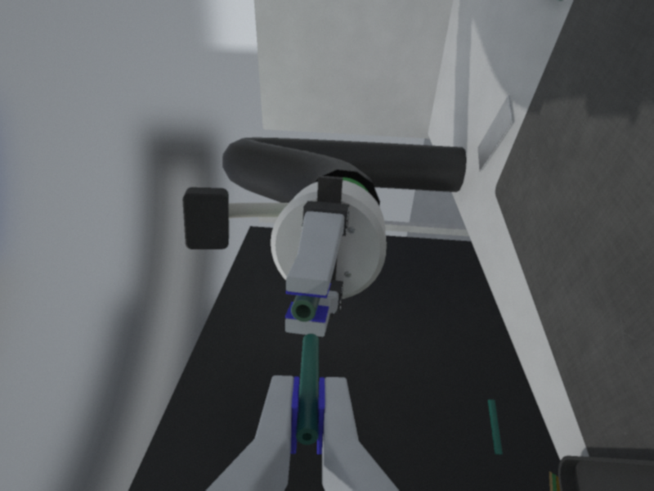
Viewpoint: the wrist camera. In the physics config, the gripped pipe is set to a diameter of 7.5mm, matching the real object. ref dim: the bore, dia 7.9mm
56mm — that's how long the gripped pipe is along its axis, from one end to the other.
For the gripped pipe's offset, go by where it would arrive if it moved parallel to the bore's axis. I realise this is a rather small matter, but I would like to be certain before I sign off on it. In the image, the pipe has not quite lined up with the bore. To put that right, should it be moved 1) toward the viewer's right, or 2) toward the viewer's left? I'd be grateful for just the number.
2
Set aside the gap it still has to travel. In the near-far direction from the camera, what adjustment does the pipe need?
Move it nearer the camera.
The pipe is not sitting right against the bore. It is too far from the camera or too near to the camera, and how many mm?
Too far from the camera, by 5.7 mm.
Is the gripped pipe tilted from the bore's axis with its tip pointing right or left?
left
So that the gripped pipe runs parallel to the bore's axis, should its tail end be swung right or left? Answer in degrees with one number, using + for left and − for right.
8
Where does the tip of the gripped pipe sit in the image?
(311, 340)
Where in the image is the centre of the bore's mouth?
(303, 311)
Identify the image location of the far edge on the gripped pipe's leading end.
(308, 346)
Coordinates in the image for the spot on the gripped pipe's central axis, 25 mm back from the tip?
(309, 375)
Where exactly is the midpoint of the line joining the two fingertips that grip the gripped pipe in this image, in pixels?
(308, 399)
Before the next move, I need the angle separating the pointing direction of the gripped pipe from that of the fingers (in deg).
0°
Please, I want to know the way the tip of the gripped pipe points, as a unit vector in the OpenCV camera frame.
[-0.02, -0.35, 0.94]
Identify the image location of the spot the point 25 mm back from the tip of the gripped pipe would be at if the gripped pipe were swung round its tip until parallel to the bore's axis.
(300, 375)
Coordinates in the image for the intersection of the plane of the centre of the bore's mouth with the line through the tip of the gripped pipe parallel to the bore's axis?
(315, 325)
